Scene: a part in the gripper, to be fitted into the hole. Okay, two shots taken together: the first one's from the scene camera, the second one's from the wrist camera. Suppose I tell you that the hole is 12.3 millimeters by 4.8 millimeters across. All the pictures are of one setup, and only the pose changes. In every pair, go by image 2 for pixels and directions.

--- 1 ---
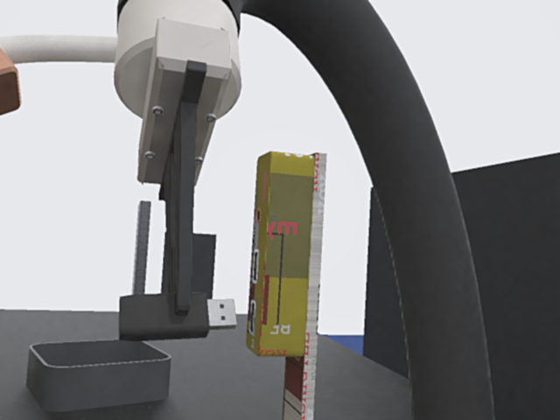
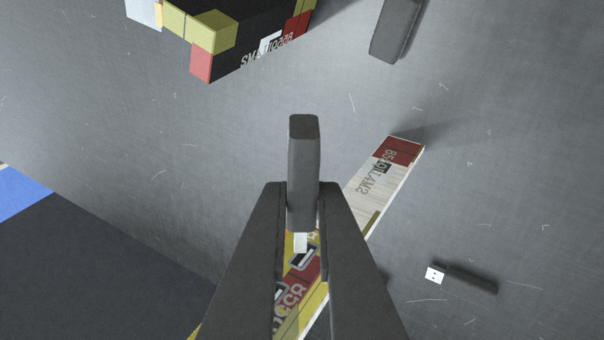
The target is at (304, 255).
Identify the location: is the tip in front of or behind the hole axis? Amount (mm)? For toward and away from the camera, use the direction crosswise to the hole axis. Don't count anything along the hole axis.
In front, 0.9 mm
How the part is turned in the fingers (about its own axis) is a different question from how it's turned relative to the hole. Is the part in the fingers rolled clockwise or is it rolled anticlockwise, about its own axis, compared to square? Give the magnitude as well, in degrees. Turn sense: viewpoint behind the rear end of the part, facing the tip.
Anticlockwise, 1°
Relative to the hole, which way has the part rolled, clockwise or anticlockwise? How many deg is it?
Anticlockwise, 32°
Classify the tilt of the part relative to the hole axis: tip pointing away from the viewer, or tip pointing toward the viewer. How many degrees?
Toward, 3°
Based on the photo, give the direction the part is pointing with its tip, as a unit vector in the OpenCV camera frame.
[-0.03, 0.83, 0.55]

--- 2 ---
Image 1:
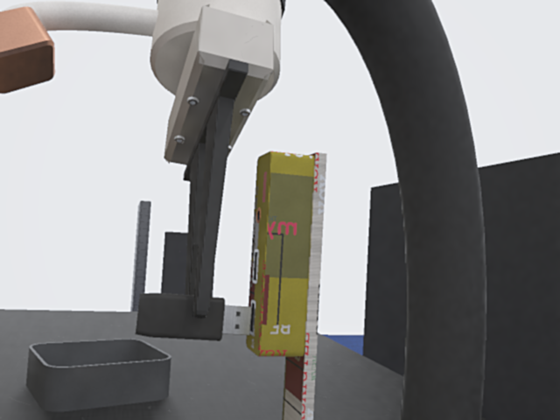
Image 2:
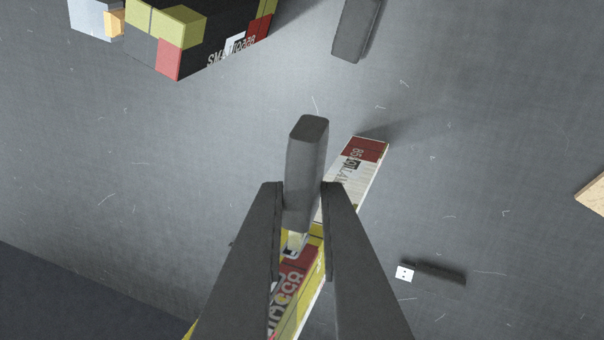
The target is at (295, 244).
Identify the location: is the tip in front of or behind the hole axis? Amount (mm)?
Behind, 1.3 mm
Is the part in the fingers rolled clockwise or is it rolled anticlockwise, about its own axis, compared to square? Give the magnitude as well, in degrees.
Clockwise, 17°
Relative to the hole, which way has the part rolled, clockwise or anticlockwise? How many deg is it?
Anticlockwise, 6°
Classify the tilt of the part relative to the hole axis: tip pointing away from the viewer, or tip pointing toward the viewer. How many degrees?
Away, 4°
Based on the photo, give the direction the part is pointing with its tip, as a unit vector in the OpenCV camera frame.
[-0.08, 0.81, 0.58]

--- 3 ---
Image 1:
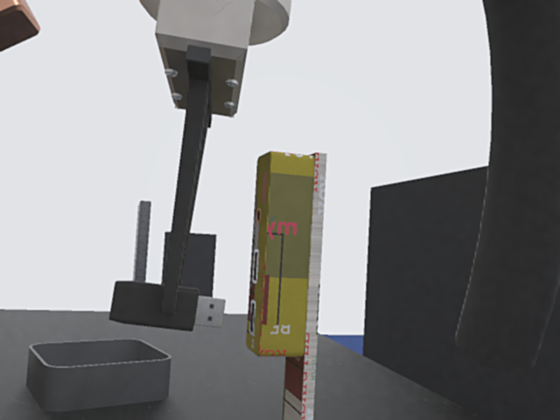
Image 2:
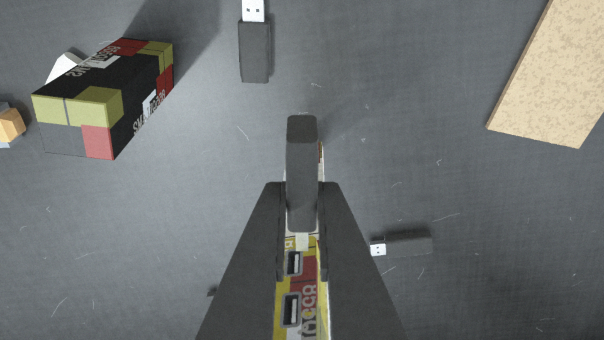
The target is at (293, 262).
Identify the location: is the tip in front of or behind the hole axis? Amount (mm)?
In front, 1.9 mm
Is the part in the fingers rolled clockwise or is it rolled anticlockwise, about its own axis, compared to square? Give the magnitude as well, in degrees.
0°
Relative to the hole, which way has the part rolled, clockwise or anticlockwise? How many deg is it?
Anticlockwise, 1°
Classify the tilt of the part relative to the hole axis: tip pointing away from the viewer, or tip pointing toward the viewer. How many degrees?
Away, 7°
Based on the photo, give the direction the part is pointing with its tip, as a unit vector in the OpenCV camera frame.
[0.00, 0.80, 0.60]

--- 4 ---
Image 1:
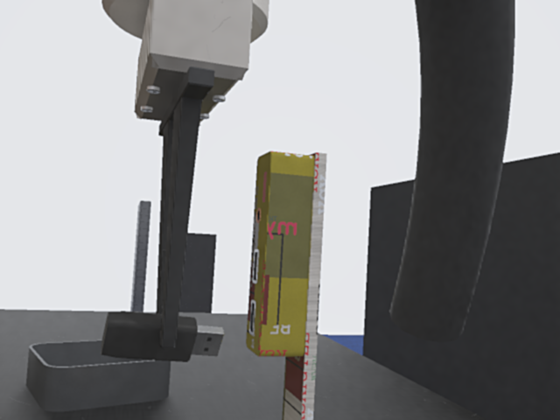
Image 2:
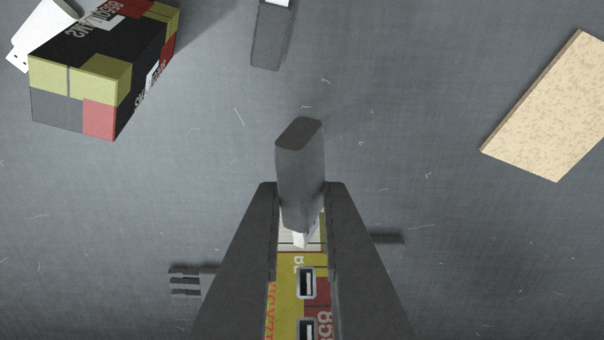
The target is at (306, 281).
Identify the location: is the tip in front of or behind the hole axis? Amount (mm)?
Behind, 10.4 mm
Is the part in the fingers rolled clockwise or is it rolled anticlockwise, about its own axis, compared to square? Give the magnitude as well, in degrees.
Clockwise, 27°
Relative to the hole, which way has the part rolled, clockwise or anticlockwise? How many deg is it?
Clockwise, 27°
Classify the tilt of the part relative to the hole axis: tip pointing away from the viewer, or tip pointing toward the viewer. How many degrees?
Away, 5°
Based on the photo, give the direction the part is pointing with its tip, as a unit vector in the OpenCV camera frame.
[0.05, 0.75, 0.66]

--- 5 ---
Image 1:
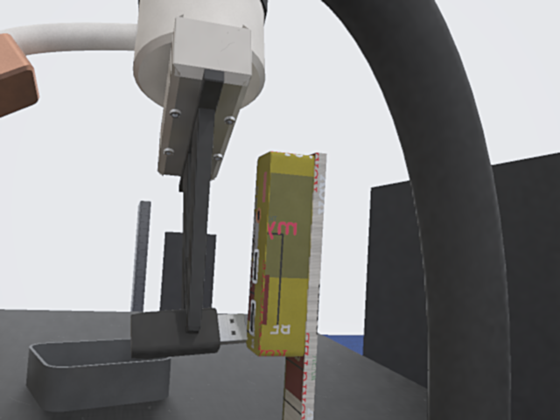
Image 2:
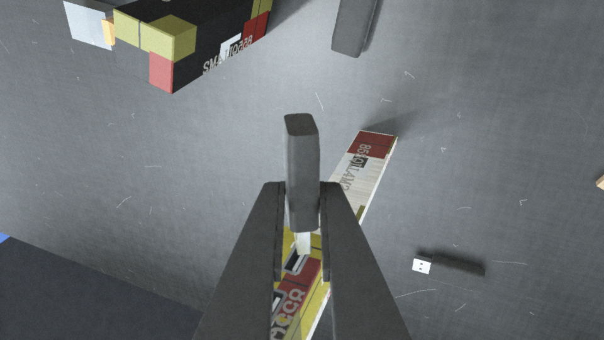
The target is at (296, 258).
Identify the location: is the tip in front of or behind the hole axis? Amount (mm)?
Behind, 4.0 mm
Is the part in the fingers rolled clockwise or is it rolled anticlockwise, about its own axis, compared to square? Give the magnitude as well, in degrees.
Anticlockwise, 8°
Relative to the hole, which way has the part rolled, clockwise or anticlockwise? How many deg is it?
Anticlockwise, 31°
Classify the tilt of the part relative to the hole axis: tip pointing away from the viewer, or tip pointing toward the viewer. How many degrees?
Toward, 4°
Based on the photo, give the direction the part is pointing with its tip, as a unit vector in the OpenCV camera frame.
[0.01, 0.86, 0.51]
